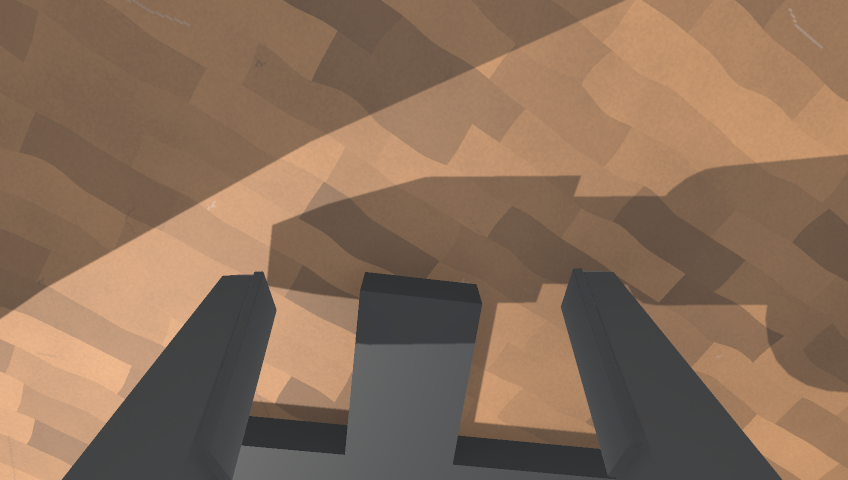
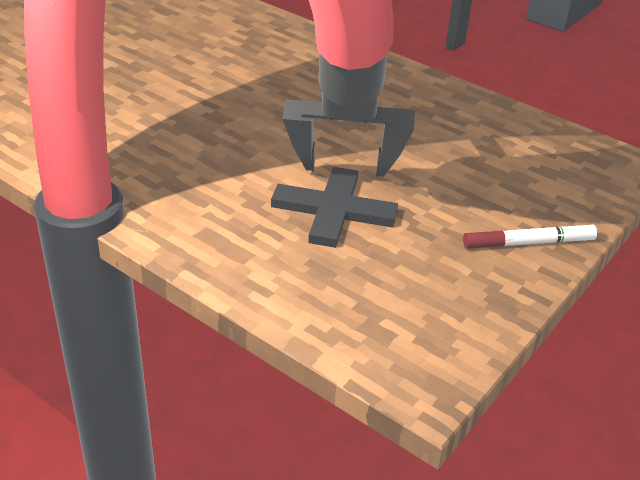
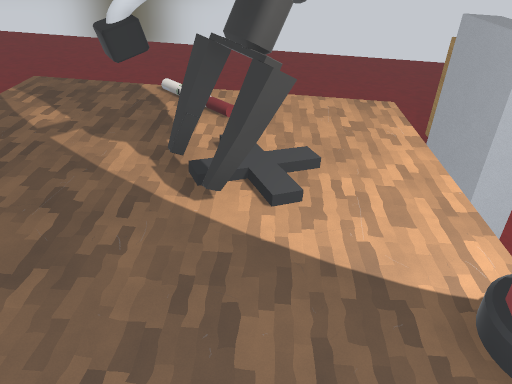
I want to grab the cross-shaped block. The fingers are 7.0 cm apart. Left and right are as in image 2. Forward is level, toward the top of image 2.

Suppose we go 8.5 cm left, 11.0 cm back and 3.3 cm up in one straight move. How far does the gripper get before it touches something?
All the way
